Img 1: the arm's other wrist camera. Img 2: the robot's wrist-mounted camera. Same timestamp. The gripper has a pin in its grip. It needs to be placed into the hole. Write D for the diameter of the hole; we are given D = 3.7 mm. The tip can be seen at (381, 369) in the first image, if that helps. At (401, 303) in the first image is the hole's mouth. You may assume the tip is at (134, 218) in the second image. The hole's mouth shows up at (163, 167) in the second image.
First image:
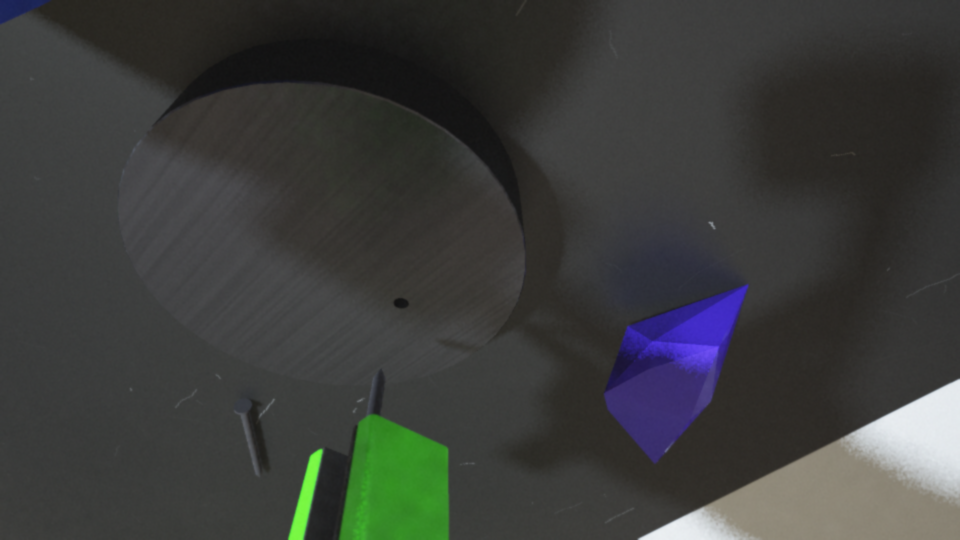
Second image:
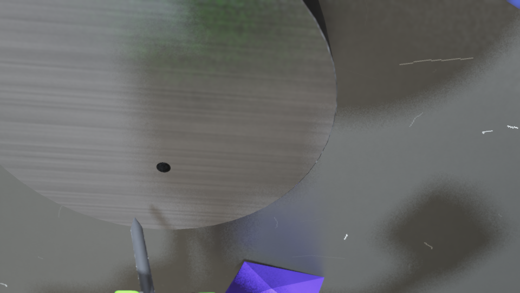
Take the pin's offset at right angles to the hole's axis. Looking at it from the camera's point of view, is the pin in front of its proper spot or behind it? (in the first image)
behind
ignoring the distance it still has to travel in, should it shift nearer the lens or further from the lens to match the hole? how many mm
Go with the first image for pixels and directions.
nearer the lens, 3.7 mm
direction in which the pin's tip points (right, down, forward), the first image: [-0.08, -0.38, 0.92]
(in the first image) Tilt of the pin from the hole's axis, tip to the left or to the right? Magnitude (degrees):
0.0°
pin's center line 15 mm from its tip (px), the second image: (142, 262)
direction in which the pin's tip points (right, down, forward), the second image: [-0.32, -0.51, 0.80]
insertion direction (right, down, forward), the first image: [-0.01, -0.68, 0.74]
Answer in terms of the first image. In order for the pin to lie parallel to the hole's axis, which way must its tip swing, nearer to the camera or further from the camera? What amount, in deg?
20.4° nearer
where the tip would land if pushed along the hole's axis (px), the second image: (146, 166)
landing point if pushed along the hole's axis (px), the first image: (389, 312)
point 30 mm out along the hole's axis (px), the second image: (144, 264)
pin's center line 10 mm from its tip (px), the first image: (376, 395)
